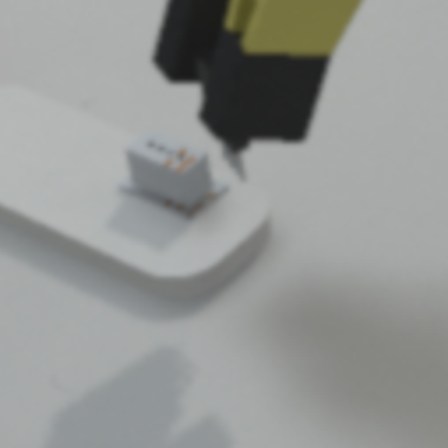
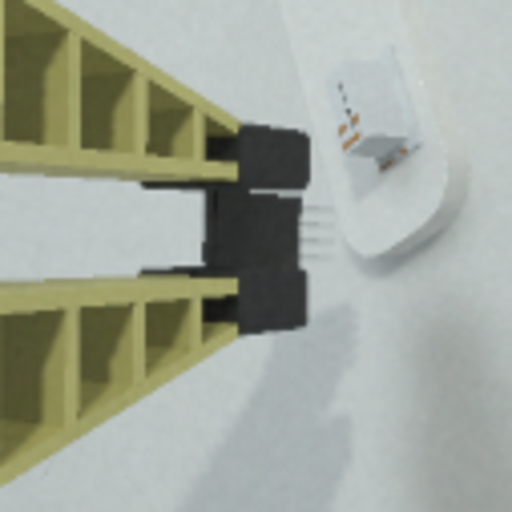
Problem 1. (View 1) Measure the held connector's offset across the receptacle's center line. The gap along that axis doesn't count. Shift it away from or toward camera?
Away
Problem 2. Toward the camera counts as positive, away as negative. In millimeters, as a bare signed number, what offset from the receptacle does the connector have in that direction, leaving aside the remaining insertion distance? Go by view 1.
18.5
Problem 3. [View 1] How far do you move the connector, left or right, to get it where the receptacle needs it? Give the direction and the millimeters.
11.9 mm left
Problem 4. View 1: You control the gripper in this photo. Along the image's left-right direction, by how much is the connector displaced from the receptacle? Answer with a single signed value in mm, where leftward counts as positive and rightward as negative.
-11.9 mm
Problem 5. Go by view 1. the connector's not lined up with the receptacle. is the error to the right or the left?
to the right
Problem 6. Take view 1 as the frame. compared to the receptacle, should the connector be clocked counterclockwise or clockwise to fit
counterclockwise
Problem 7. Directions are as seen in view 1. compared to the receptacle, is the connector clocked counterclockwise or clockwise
clockwise
